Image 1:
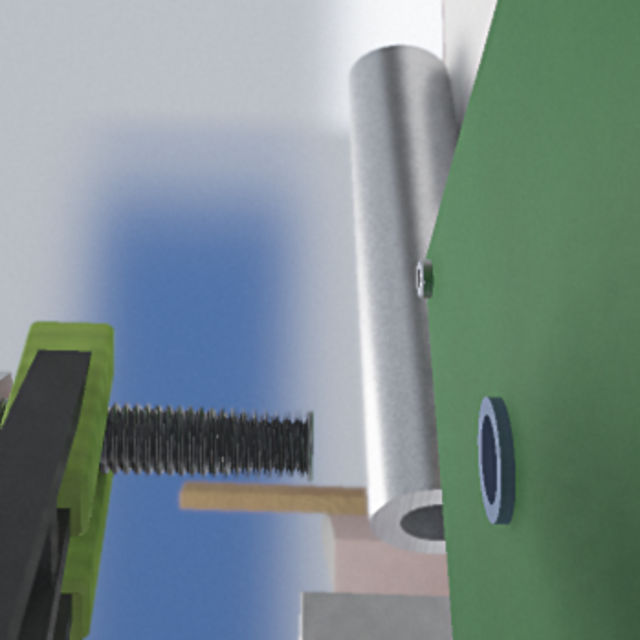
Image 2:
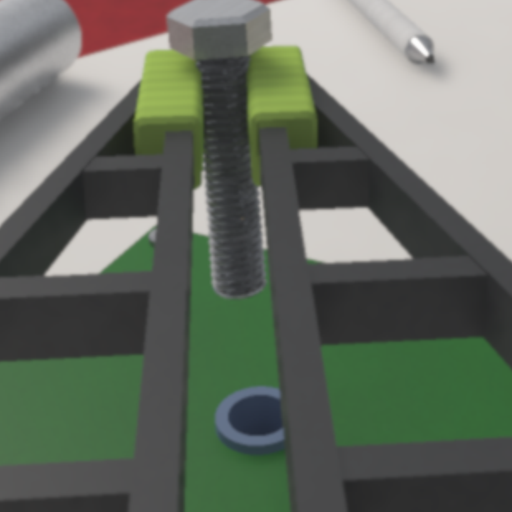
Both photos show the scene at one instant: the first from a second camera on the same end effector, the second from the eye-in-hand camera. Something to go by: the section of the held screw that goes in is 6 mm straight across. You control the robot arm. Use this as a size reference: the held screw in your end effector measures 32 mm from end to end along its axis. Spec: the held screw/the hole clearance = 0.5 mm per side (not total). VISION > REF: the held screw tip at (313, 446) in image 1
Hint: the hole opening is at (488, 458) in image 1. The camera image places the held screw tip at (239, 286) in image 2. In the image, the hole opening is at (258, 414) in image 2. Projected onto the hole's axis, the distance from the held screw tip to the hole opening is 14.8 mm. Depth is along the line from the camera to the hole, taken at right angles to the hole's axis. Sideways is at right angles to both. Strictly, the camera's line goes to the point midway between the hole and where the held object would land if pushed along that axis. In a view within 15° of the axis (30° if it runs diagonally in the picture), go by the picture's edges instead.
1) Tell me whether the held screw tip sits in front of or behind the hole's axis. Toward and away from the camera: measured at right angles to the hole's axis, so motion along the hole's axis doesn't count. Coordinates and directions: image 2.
Behind
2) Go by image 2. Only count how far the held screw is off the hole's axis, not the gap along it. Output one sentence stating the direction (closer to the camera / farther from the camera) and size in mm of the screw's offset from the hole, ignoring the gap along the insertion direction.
The screw is 2 mm farther from the camera.
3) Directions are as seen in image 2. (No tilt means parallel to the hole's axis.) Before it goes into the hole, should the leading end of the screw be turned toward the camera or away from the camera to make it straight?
away
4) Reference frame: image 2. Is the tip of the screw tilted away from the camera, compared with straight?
No
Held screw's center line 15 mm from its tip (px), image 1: (143, 439)
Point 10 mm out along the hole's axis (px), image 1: (371, 455)
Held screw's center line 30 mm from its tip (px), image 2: (219, 25)
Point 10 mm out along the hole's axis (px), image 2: (255, 336)
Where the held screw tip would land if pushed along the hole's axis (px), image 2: (245, 402)
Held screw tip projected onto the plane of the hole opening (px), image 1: (482, 451)
